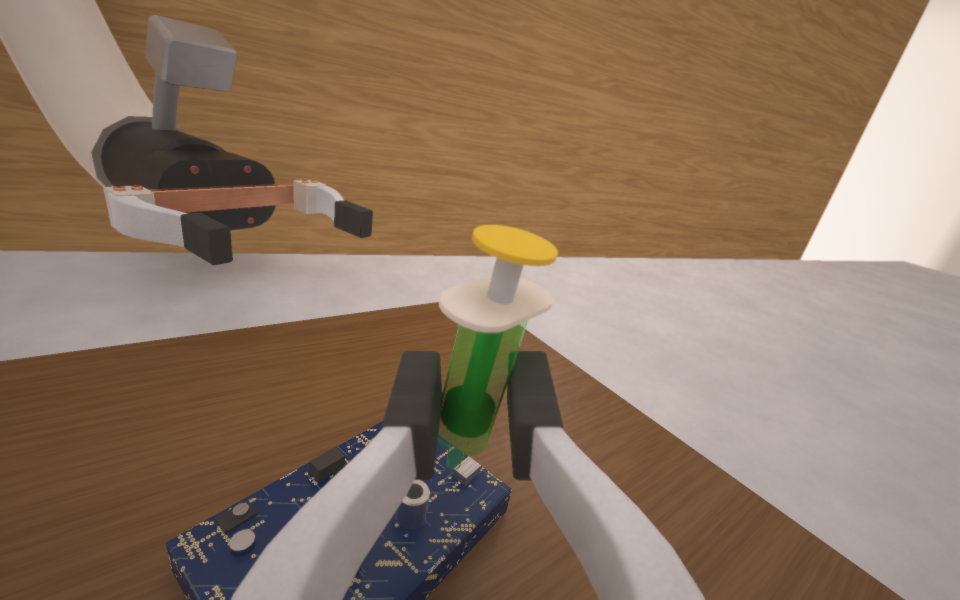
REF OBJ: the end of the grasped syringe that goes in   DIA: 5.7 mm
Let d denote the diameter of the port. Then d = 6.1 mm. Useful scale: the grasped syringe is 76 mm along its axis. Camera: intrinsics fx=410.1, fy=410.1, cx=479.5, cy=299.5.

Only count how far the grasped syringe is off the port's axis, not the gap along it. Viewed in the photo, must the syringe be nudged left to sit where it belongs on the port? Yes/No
Yes

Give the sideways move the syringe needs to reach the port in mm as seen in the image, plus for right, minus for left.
-11.0 mm

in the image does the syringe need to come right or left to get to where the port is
left

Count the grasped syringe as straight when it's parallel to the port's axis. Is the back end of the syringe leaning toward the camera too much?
Yes

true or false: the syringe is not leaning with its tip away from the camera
false

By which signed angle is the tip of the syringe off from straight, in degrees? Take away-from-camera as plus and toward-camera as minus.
+4°

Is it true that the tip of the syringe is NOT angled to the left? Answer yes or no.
no

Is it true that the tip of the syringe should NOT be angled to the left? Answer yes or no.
yes
